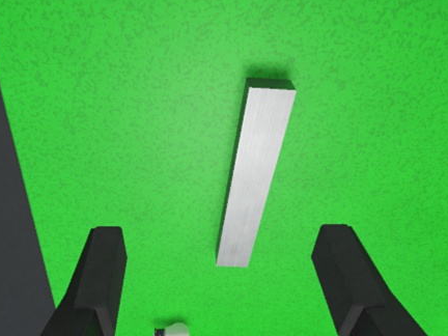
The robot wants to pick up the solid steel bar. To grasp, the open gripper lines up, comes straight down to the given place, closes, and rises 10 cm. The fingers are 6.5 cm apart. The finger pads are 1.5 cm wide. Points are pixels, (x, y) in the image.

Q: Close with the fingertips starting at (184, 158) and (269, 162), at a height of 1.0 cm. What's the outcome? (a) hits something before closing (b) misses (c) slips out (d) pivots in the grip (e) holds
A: a
